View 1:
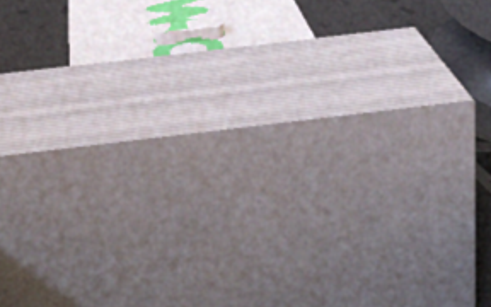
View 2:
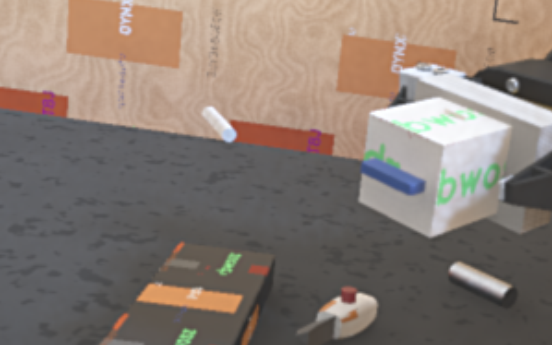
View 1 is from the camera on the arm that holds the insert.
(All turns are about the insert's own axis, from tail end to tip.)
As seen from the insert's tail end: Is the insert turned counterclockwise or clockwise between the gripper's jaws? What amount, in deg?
5° counterclockwise
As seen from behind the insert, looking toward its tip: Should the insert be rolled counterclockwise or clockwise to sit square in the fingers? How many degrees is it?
5° clockwise
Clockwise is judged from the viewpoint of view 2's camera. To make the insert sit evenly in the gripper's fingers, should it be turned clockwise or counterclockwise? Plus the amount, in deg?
5° counterclockwise
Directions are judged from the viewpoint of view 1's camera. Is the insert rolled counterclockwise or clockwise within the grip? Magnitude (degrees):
5° counterclockwise
